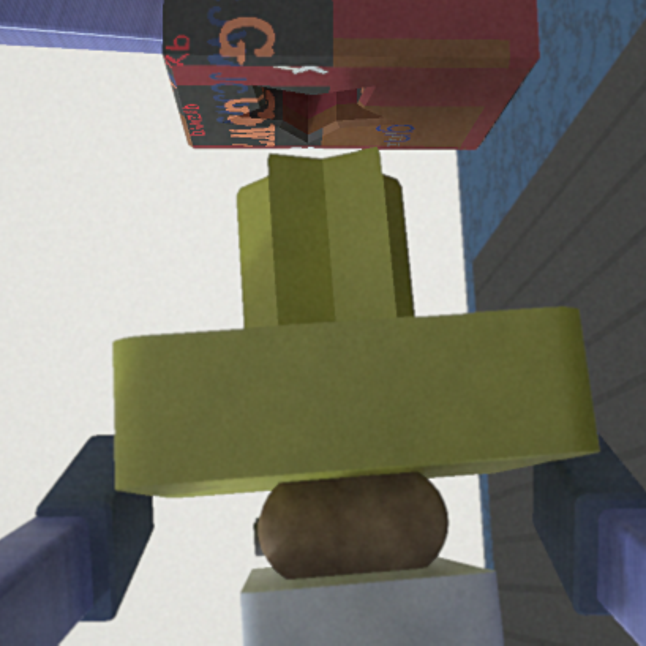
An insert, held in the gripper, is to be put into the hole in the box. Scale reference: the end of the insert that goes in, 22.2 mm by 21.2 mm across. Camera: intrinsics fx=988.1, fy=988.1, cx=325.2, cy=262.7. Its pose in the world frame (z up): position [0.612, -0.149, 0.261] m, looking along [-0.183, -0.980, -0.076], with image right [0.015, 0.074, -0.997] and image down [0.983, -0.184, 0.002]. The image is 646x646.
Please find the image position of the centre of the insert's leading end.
(320, 174)

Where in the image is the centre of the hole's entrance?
(311, 113)

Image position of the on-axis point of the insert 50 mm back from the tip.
(352, 576)

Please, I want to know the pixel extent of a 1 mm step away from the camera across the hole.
2.4

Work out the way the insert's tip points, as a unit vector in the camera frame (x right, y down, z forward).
[-0.08, -0.97, 0.24]

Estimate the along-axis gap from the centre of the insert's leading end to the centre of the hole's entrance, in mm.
11.4 mm

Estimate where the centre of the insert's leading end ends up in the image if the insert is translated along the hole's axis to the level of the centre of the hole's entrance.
(319, 90)

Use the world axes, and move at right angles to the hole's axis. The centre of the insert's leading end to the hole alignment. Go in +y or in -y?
-y

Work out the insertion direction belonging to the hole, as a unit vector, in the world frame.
[-1.00, 0.00, 0.00]

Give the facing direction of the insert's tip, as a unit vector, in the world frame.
[-1.00, -0.07, 0.06]

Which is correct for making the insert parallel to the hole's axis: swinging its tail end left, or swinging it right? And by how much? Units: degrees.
Left, 4 deg

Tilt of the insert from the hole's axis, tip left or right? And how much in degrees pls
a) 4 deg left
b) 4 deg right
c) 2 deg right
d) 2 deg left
a

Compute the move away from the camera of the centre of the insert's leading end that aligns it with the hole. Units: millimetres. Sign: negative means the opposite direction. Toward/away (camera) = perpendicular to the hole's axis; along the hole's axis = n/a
9.1

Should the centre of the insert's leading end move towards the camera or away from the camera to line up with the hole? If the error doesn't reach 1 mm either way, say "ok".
Away

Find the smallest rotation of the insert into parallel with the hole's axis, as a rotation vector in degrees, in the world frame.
[0, -4, -4]

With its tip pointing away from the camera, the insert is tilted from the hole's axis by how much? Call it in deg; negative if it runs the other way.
4

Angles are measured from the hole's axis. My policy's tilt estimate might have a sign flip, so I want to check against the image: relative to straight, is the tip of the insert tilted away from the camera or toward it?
The tip is tilted away from the camera.

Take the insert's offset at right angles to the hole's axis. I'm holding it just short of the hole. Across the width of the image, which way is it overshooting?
To the right.

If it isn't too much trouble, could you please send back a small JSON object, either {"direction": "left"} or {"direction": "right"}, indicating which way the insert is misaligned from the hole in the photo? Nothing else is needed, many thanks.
{"direction": "right"}
